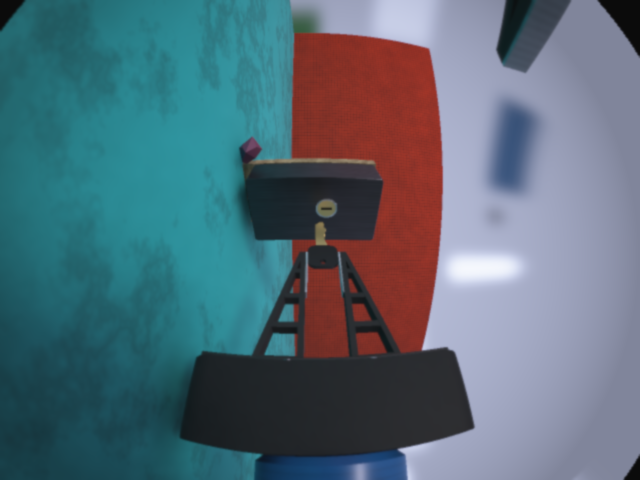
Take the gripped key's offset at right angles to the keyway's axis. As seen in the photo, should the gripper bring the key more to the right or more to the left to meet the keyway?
It should bring it more to the right.

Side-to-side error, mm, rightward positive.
-5.2 mm

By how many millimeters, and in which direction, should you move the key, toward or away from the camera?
5.8 mm toward the camera

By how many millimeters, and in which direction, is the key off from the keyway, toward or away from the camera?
5.8 mm away from the camera
